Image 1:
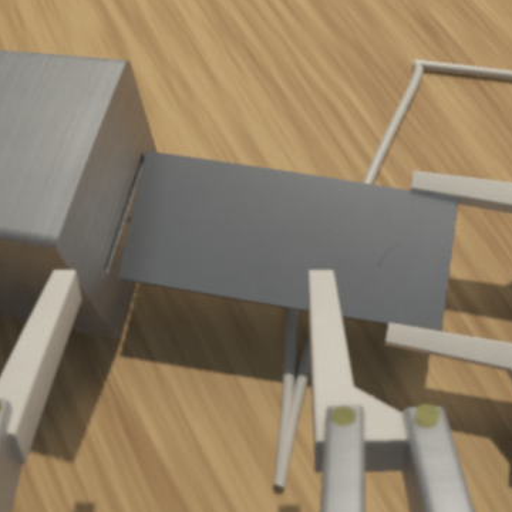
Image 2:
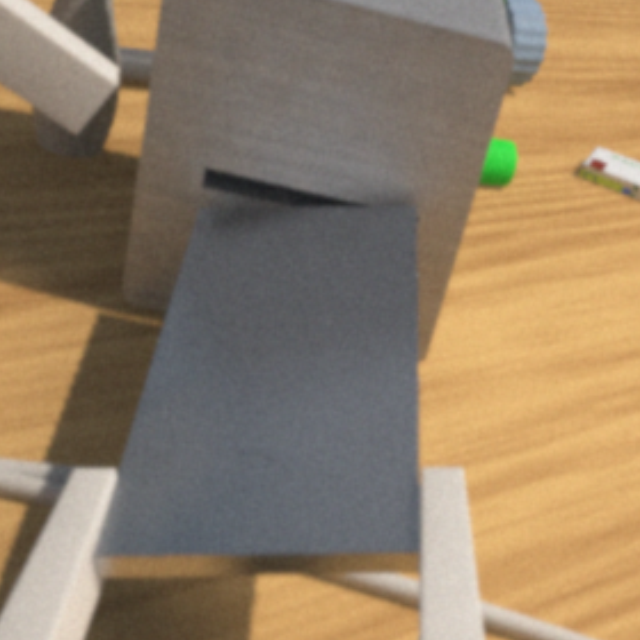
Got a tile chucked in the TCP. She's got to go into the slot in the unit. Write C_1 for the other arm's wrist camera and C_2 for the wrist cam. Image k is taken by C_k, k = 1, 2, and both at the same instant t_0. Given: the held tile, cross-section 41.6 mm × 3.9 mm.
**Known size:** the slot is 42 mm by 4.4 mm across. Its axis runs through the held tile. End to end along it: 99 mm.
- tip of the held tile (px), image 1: (133, 214)
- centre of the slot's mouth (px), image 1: (125, 210)
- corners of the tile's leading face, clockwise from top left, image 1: (145, 150), (148, 154), (120, 279), (117, 277)
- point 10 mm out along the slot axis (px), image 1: (155, 215)
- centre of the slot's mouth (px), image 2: (311, 202)
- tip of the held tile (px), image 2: (308, 216)
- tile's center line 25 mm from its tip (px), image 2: (299, 279)
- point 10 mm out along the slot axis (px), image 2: (307, 225)
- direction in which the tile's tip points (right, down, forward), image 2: [-0.02, -0.59, 0.81]
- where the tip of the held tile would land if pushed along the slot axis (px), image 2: (309, 211)
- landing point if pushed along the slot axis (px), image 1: (126, 213)
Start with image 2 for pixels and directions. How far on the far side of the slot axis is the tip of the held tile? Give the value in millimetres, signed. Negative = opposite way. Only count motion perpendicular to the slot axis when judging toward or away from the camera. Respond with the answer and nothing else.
+1.8
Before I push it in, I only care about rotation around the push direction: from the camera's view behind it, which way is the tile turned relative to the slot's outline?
Counterclockwise
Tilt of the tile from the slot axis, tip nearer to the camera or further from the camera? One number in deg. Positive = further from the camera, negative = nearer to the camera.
-2
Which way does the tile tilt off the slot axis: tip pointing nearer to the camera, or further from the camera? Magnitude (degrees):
2° nearer
